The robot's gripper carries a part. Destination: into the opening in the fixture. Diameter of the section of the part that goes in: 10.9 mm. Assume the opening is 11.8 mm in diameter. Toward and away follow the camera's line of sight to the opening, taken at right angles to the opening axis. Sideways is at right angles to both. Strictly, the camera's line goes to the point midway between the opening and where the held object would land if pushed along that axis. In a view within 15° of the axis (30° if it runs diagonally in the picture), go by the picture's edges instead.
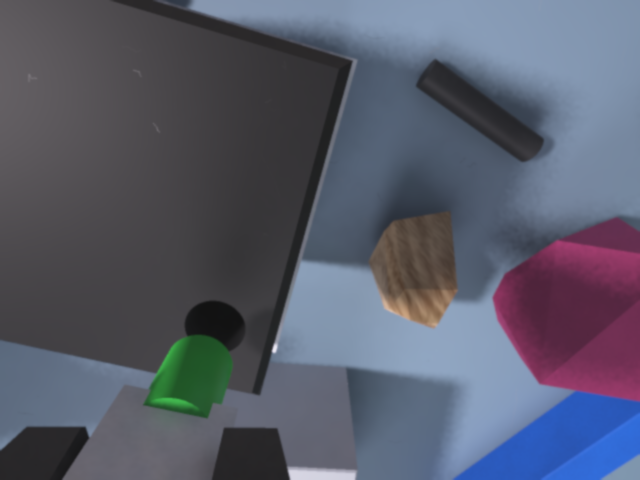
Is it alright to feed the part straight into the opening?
Yes. It's lined up and straight, so slide it straight in.
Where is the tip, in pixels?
[200, 361]
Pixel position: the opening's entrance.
[215, 327]
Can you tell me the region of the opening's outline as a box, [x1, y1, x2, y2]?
[184, 300, 245, 353]
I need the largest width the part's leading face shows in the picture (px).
62 px
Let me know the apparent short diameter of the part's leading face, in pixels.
51 px
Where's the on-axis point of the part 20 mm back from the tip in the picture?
[159, 458]
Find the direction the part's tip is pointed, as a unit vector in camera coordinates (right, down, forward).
[-0.01, -0.33, 0.94]
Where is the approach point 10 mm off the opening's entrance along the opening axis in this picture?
[202, 358]
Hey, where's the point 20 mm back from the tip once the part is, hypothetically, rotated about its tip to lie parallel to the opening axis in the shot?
[159, 458]
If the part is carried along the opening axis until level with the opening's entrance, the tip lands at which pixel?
[215, 327]
